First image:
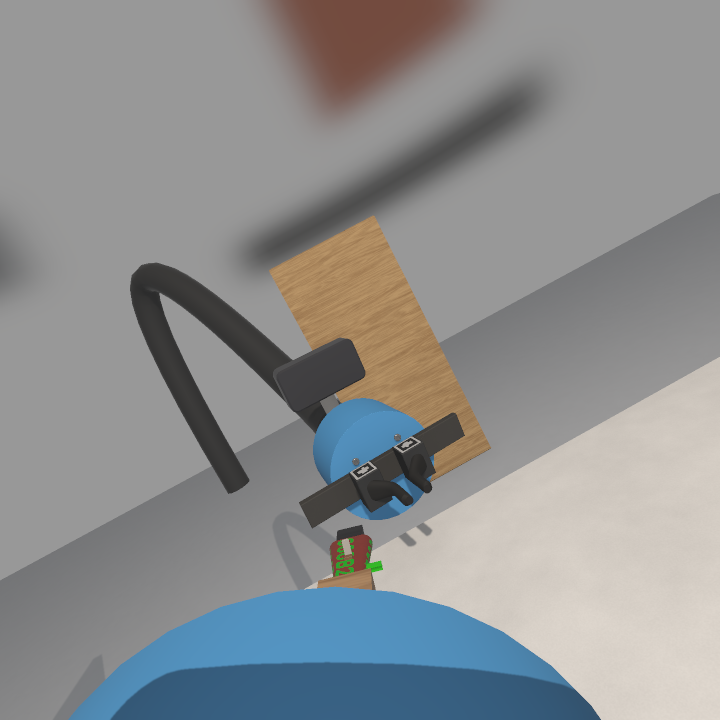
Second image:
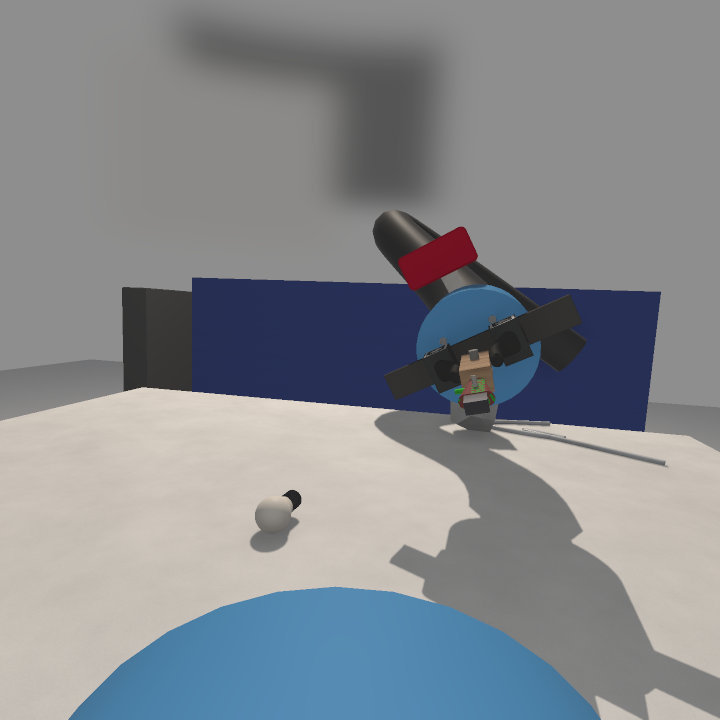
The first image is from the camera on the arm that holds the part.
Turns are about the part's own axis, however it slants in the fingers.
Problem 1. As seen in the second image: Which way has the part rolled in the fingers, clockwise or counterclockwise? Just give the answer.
clockwise
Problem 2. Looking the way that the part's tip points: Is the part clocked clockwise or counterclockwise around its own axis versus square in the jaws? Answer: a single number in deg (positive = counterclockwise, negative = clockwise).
13
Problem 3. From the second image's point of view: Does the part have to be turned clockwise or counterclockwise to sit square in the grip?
counterclockwise
